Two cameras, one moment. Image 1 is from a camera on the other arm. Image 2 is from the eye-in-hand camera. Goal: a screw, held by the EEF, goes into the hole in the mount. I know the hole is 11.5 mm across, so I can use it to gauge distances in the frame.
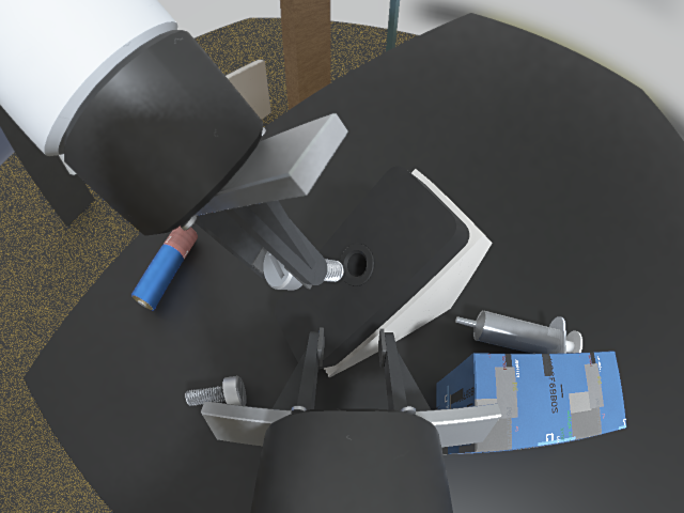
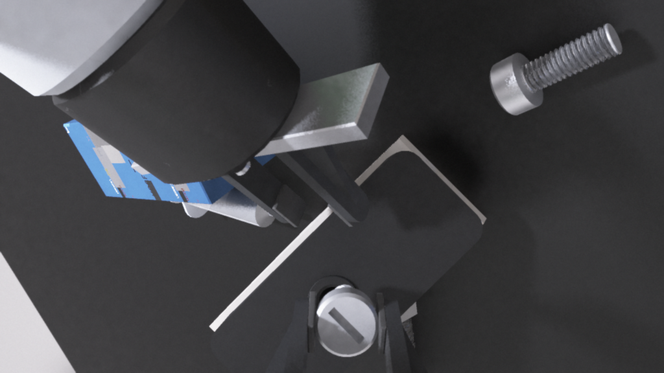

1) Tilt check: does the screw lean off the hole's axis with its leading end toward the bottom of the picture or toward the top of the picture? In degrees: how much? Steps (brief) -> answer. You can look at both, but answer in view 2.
Leading end at (344,297)
30 mm back along its center line: (346,320)
If it were straight, that would be at (344,322)
The difference has a component of 1.6 px toward the top of the picture
At about 3.27 px/mm, that's 1.6 / 3.27 = 0.5 mm
Its back end leans asin(0.5 / 30) = 1° that way, so its leading end points toward the bottom of the picture
Answer: 1 degree down
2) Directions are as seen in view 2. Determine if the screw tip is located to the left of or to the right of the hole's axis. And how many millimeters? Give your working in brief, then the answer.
Leading end at (344,297), hole at (333,302)
Gap along the axis ≈ 8.6 mm
Pushed straight in, it lands at (344,291)
Its miss has a component of 11.3 px right
Scale that way ≈ 2.56 px/mm
Offset = 11.3 / 2.56 = 4.4 mm
Answer: 4.4 mm right
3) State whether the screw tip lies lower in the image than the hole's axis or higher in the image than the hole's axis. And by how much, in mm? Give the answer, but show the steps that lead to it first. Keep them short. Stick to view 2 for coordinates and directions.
Leading end at (344,297), hole at (333,302)
Gap along the axis ≈ 8.6 mm
Pushed straight in, it lands at (344,291)
Its miss has a component of 10.6 px toward the top of the picture
Scale that way ≈ 2.55 px/mm
Offset = 10.6 / 2.55 = 4.2 mm
Answer: 4.2 mm higher
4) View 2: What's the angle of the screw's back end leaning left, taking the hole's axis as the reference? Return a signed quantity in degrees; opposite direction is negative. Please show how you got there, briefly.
Leading end at (344,297)
30 mm back along its center line: (346,320)
If it were straight, that would be at (344,322)
The difference has a component of 1.7 px right
At about 3.28 px/mm, that's 1.7 / 3.28 = 0.5 mm
Its back end leans asin(0.5 / 30) = 1° that way, so its leading end points left
Answer: -1
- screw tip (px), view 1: (335,271)
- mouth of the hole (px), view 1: (355,264)
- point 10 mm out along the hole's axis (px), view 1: (342,262)
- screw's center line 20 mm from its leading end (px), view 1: (304,267)
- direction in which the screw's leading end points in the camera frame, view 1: [0.64, 0.11, 0.76]
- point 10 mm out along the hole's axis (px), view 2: (332,309)
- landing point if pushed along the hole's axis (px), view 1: (347,272)
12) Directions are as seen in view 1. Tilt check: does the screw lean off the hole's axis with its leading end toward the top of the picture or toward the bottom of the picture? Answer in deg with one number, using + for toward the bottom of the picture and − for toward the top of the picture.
-1
